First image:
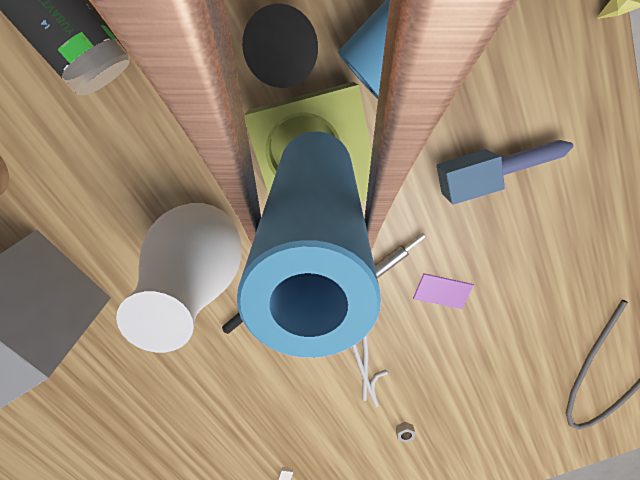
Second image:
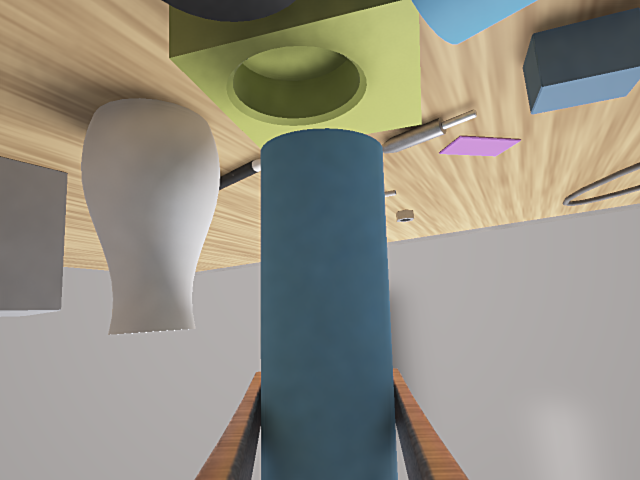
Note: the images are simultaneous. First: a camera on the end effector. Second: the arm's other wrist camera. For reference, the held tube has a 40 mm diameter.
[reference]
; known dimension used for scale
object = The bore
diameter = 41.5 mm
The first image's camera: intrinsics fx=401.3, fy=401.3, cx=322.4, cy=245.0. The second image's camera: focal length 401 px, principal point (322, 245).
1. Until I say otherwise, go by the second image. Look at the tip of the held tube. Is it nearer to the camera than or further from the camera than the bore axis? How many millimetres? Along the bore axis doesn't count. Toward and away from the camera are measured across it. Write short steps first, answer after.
The second image: tip at (321, 154), bore at (297, 92)
The first image: tip at (315, 167), bore at (303, 152)
Let g be the gap along the axis, d the offset away from the second image's camera, and s the offset to the right in the second image
s ≈ 6.5 mm
In the second image it looks 19.3 mm out along the axis: 0.85 g + 0.52 d - 0.01 s = 19.3
In the first image it looks 8.4 mm out along the axis: 0.22 g + 0.98 d = 8.4
Solving: g = 20.3 mm, d = 4.0 mm
Answer: further, 4.0 mm
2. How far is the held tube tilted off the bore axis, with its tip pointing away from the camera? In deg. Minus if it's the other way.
-2
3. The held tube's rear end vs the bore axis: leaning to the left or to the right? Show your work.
Tip at (321, 154)
50 mm back along its center line: (325, 307)
If it were straight, that would be at (332, 307)
The difference has a component of 7.5 px to the left
At about 3.23 px/mm, that's 7.5 / 3.23 = 2.3 mm
Its rear end leans asin(2.3 / 50) = 3° that way, so its tip points to the right
Answer: left
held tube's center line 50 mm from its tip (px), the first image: (314, 201)
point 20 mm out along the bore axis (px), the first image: (304, 160)
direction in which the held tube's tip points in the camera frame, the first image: [0.00, -0.47, 0.88]
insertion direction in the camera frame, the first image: [-0.05, -0.43, 0.90]
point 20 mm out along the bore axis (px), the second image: (301, 149)
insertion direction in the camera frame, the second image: [-0.07, -0.98, 0.18]
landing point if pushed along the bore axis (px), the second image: (317, 97)
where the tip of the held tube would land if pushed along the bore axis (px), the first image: (314, 159)
